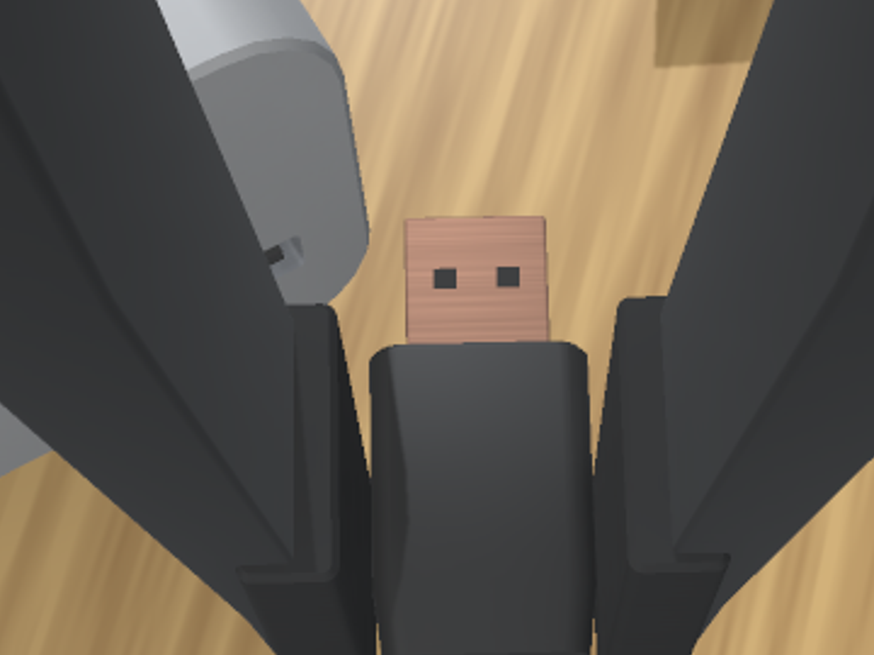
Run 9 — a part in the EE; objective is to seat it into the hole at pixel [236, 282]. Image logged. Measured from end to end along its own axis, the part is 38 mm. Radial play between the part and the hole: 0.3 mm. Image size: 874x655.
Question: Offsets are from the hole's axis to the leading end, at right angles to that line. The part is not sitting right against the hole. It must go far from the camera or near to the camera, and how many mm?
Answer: Near to the camera, by 4.6 mm.
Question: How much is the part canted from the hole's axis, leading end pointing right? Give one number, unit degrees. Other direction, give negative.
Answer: 29
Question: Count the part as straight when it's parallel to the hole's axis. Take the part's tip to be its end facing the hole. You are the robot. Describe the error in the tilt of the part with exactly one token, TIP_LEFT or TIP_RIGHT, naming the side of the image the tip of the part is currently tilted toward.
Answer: TIP_RIGHT
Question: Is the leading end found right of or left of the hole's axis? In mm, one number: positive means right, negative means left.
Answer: 19.7
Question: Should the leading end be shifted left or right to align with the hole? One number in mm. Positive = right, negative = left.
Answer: -19.7
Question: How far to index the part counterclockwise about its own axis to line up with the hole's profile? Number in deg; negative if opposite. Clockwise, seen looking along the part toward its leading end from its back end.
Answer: 0
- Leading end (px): x=475, y=226
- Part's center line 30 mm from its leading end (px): x=484, y=563
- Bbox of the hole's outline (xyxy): [163, 233, 306, 330]
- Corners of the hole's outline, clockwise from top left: x=163, y=302, x=299, y=233, x=306, y=263, x=174, y=330
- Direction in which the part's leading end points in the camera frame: [-0.04, -0.97, 0.25]
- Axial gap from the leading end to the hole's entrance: 5.1 mm
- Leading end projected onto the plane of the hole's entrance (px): x=446, y=182
